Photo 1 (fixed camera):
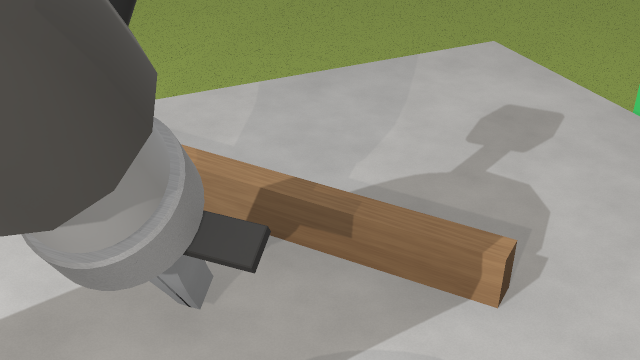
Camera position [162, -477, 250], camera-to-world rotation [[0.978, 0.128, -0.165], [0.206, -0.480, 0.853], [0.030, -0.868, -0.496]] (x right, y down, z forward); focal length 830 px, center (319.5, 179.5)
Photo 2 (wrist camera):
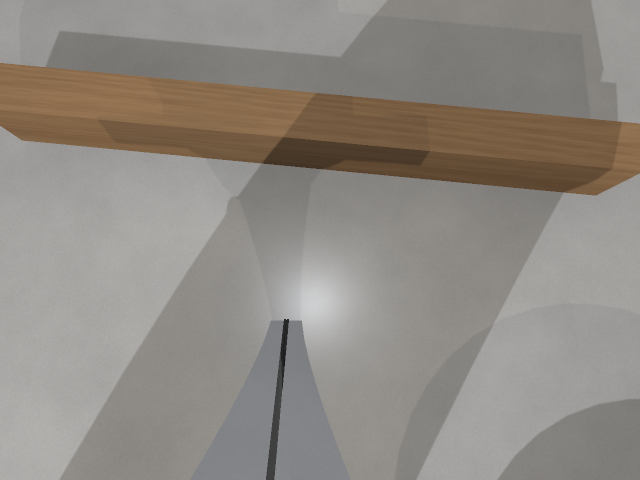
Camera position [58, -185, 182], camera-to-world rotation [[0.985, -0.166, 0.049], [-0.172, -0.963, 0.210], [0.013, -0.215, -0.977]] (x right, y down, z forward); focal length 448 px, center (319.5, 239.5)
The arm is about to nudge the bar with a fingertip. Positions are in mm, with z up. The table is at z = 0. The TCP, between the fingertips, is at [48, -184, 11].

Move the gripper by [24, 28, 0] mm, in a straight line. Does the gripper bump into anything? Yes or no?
No
